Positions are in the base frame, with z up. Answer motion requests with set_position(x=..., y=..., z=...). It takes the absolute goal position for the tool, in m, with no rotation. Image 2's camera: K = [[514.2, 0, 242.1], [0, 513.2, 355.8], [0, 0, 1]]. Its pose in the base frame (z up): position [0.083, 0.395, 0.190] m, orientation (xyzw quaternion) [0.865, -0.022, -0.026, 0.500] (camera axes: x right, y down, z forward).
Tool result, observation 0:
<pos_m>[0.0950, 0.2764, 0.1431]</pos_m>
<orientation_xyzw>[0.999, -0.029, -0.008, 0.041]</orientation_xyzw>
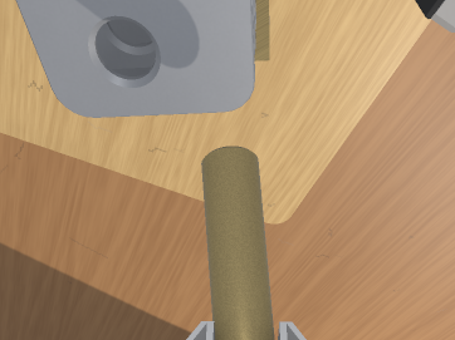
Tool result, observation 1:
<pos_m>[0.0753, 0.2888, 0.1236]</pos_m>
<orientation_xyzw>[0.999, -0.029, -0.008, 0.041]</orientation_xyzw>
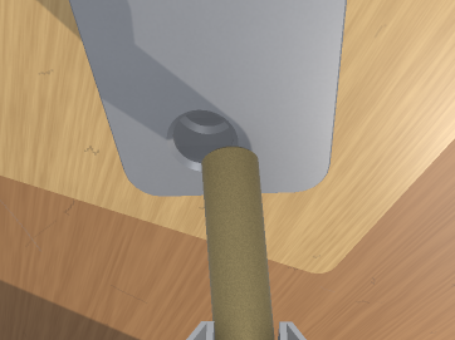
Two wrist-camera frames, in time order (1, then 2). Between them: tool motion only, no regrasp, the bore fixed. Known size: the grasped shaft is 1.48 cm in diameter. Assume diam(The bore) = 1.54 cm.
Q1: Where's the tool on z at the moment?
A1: 0.1236

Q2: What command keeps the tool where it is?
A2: set_position(x=0.0753, y=0.2888, z=0.1236)
